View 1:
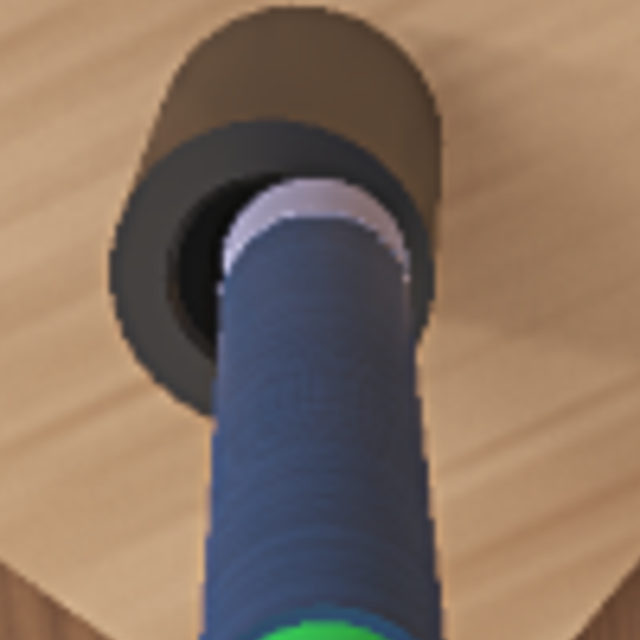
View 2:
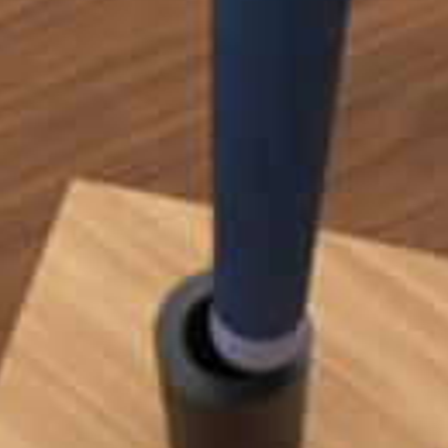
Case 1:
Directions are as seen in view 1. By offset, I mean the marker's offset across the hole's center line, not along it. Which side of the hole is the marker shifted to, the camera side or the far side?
The camera side, 3.1 mm.
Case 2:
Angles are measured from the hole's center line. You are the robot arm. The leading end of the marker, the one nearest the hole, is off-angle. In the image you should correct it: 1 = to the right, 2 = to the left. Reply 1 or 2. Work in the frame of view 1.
1
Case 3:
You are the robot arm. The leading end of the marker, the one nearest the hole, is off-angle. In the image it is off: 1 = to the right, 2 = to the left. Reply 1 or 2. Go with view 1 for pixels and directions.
2
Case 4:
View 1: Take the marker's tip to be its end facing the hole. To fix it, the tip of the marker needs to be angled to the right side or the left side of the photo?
It needs to be angled to the right side.
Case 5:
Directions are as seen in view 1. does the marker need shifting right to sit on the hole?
no
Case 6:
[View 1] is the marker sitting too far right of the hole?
yes
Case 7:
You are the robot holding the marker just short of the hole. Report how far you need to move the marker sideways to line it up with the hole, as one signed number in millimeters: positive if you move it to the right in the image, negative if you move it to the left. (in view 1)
-2.9 mm
